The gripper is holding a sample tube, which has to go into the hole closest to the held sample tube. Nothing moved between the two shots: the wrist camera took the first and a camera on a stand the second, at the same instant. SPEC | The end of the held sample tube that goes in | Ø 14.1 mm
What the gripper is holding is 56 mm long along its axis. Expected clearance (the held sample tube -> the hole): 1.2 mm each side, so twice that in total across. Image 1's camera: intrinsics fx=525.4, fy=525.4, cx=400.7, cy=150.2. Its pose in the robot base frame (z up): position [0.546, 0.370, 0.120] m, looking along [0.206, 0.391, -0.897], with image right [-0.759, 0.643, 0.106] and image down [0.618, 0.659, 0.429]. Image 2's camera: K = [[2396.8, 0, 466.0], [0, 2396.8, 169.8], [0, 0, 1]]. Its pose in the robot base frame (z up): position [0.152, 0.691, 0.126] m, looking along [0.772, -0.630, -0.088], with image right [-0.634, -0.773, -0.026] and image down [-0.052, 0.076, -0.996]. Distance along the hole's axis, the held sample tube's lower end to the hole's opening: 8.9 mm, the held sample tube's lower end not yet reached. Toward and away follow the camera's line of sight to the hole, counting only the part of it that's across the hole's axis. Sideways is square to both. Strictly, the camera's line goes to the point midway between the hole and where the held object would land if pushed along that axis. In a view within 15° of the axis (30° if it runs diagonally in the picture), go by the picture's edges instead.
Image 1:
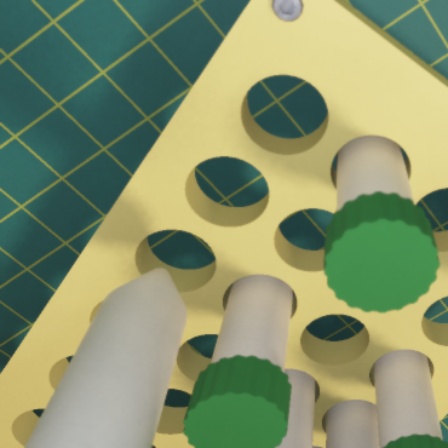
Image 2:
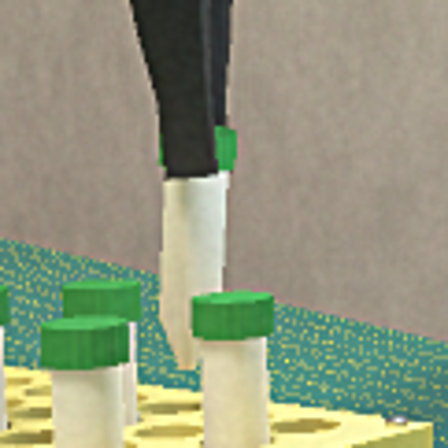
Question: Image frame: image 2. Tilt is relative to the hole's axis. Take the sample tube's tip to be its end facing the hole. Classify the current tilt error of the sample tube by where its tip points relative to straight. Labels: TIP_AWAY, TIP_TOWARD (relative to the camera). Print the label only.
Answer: TIP_AWAY
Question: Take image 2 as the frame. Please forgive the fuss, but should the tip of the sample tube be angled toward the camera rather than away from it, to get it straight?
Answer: Yes
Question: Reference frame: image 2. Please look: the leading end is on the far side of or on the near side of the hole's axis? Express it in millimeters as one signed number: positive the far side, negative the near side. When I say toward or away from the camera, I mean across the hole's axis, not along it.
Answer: -0.5
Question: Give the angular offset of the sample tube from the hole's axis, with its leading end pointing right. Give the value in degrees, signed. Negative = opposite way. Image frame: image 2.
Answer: -5
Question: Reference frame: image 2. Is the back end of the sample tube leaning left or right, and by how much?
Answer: Right, 5°
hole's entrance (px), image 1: (176, 261)
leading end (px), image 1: (160, 275)
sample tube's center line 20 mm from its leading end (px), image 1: (132, 345)
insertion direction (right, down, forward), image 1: [-0.11, -0.43, 0.90]
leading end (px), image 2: (187, 368)
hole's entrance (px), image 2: (173, 407)
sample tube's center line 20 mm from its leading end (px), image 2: (191, 284)
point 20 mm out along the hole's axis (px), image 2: (170, 321)
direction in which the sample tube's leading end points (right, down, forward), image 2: [-0.07, 0.98, 0.18]
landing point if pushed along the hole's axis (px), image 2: (188, 407)
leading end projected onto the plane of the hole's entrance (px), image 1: (173, 248)
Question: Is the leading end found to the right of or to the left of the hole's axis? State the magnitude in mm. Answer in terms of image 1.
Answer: 1.7 mm left
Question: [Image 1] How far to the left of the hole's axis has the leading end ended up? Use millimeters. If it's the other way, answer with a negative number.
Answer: 1.7
